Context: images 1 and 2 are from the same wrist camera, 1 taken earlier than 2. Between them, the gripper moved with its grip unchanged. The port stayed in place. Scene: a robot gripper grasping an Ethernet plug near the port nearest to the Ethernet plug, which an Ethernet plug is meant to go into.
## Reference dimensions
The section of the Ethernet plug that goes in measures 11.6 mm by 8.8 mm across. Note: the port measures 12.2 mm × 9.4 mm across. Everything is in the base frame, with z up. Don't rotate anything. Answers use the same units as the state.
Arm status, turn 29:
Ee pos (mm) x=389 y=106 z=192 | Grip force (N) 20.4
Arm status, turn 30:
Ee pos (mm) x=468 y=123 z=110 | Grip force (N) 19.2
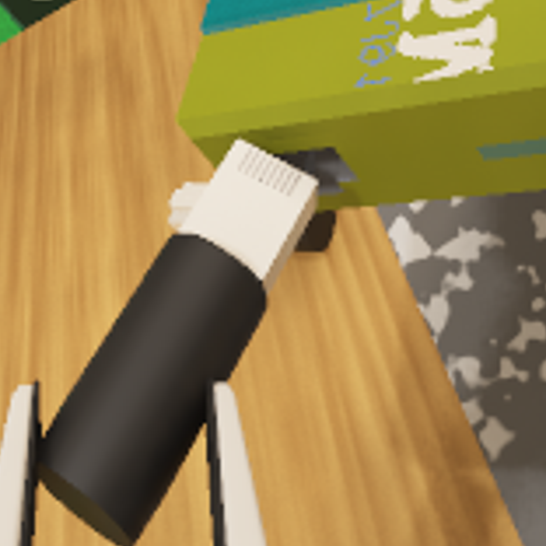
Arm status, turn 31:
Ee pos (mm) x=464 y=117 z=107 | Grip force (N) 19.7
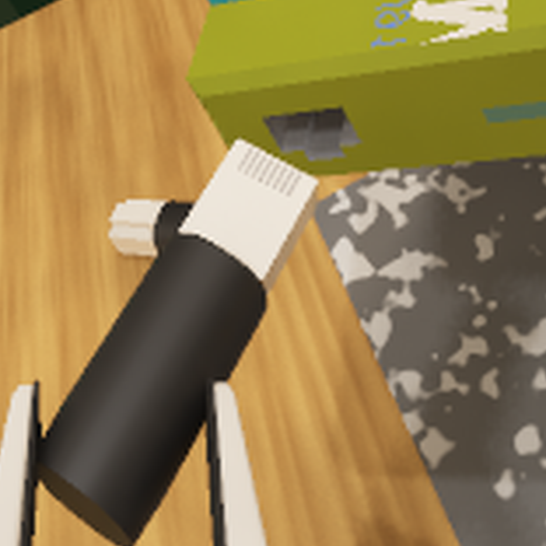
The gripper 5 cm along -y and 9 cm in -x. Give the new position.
x=374 y=67 z=107
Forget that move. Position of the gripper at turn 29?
x=389 y=106 z=192
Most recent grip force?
19.7 N
